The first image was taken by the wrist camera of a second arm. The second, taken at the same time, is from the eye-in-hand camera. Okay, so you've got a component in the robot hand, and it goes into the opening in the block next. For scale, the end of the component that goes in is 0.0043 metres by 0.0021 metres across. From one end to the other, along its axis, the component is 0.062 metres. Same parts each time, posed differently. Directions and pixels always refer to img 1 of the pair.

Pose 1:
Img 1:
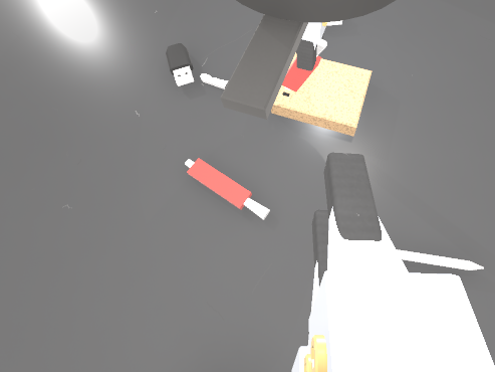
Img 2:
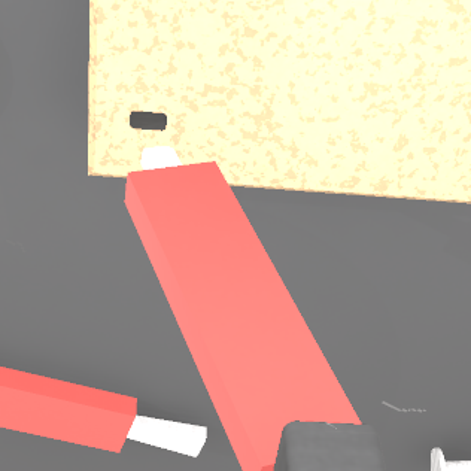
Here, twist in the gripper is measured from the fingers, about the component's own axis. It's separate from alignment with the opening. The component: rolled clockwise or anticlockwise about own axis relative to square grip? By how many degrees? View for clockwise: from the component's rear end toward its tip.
0°

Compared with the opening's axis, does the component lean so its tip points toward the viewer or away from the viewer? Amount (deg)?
away, 15°

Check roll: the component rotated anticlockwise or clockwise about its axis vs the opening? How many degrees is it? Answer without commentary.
clockwise, 1°

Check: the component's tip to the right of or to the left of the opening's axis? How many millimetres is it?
right, 1.0 mm

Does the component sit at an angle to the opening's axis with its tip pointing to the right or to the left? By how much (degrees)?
left, 16°
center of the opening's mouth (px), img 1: (286, 94)

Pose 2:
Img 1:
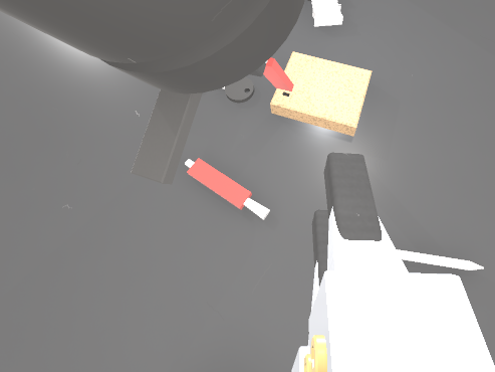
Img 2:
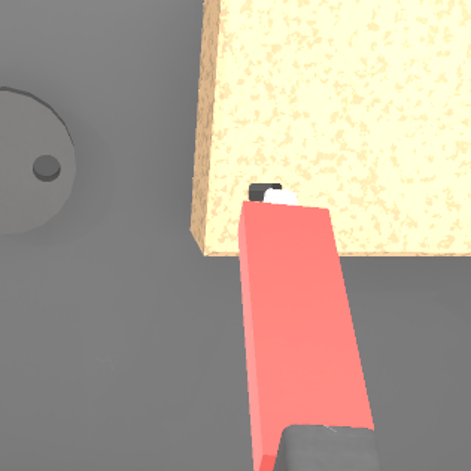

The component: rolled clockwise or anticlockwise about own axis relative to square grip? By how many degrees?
clockwise, 1°

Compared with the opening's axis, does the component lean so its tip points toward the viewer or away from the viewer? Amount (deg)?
away, 15°

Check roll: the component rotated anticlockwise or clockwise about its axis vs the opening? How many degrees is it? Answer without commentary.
clockwise, 1°

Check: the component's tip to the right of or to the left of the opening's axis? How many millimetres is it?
right, 1.0 mm

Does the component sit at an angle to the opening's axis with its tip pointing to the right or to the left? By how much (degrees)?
right, 14°
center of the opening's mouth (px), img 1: (286, 94)
